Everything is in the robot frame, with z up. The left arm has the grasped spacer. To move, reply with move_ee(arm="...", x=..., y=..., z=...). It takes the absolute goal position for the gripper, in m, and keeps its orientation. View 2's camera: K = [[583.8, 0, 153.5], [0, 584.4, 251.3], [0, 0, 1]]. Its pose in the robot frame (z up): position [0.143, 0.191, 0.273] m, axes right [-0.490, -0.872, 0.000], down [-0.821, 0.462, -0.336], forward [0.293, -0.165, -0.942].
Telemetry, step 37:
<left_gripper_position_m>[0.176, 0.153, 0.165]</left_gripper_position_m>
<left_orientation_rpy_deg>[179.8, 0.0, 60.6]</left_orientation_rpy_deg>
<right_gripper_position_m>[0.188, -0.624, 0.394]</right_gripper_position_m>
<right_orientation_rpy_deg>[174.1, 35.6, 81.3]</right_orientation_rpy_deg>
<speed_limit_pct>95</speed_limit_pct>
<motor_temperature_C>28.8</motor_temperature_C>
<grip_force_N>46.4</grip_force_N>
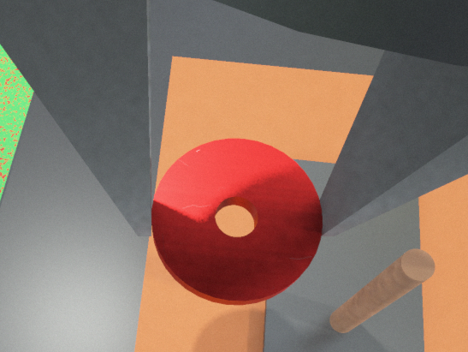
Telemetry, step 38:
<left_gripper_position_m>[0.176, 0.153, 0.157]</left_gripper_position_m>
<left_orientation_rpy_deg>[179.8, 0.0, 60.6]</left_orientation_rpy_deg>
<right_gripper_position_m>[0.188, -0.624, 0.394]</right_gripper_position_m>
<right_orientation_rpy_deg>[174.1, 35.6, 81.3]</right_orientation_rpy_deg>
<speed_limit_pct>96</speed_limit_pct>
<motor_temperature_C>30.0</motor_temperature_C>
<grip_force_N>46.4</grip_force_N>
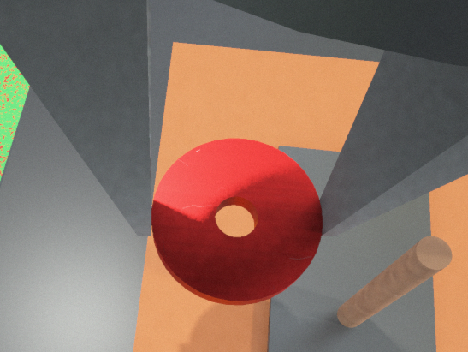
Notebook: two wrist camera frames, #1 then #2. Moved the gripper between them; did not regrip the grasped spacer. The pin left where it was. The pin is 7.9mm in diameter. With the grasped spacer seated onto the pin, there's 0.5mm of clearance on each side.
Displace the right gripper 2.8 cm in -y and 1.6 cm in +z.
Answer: move_ee(arm="right", x=0.188, y=-0.652, z=0.410)
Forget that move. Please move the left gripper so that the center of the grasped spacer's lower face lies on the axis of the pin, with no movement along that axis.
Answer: move_ee(arm="left", x=0.150, y=0.117, z=0.157)
